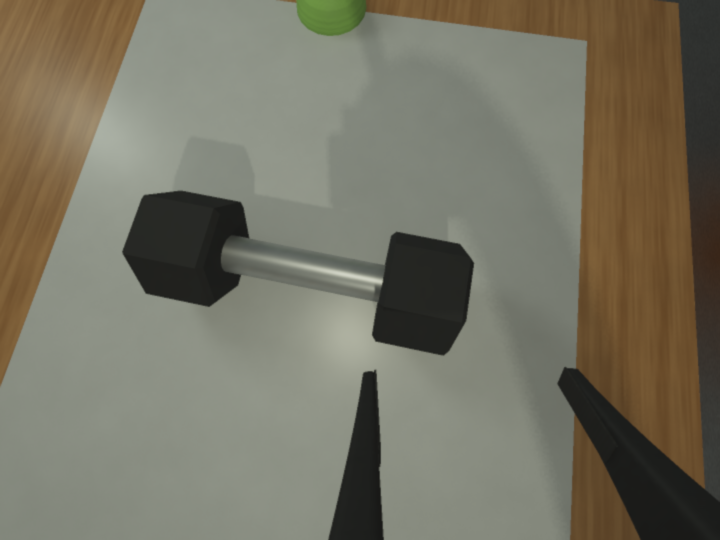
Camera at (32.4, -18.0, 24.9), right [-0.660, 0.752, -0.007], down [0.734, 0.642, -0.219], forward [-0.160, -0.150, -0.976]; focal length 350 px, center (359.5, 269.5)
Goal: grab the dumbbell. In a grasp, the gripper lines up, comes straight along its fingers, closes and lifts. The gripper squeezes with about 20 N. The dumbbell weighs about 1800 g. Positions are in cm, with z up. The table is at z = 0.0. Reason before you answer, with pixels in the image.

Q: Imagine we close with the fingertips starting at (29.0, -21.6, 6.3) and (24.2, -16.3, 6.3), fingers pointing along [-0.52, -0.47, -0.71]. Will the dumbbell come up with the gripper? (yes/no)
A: Open fingertips: (353, 256) and (484, 254)
Their height above the table: 6.3 cm
Way in: clear.
The fingers overlap it by 0.4 cm from their tips.
They meet a corner or a slope.
That's too steep for friction to hold.
Answer: no
